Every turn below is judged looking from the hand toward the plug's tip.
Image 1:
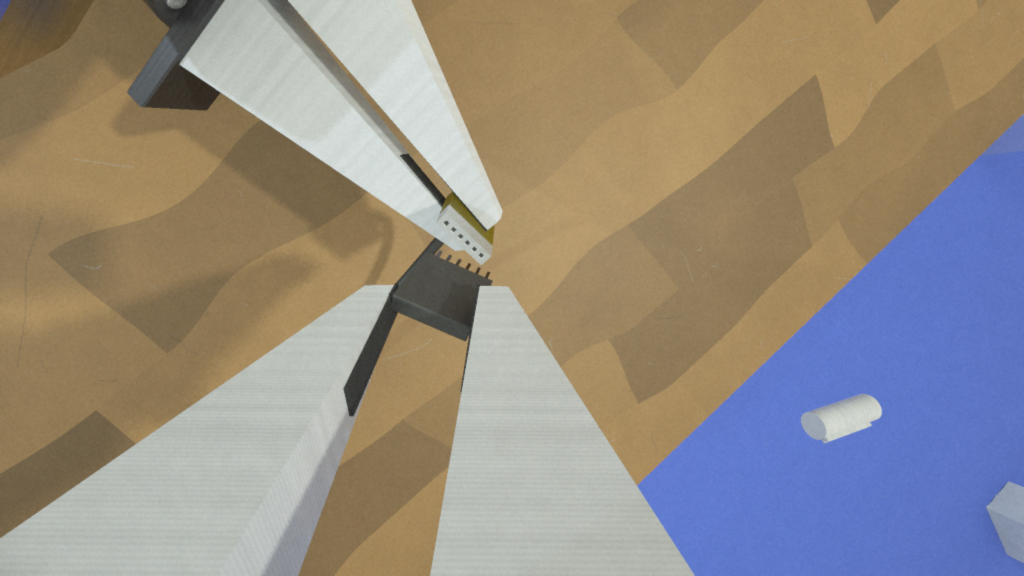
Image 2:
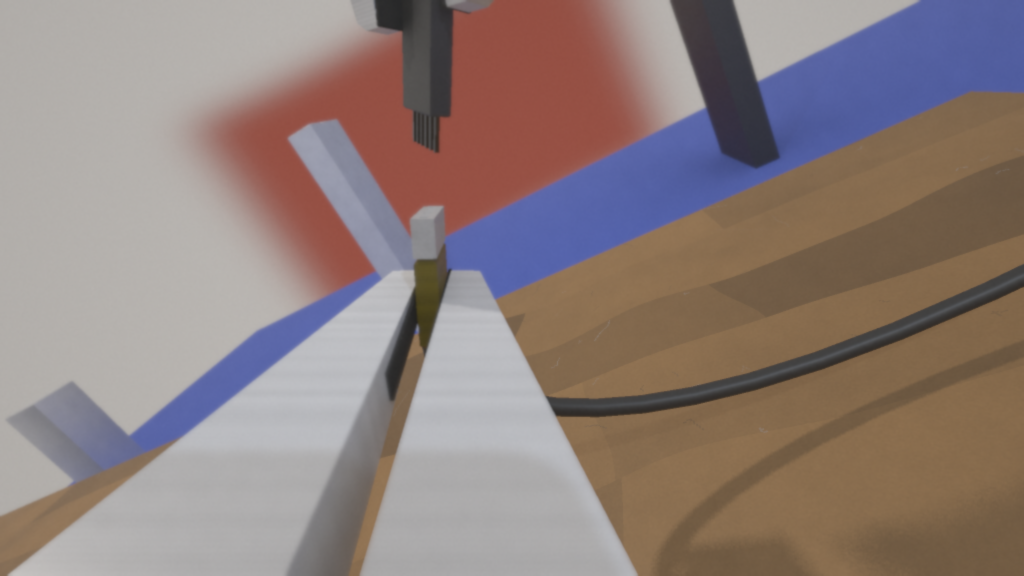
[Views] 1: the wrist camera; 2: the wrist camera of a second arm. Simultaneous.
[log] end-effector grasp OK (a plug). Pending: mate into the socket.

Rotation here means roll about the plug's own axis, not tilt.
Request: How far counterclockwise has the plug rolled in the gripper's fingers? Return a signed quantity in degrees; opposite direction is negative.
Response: -22

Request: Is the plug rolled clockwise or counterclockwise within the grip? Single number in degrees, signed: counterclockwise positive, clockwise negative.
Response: -22
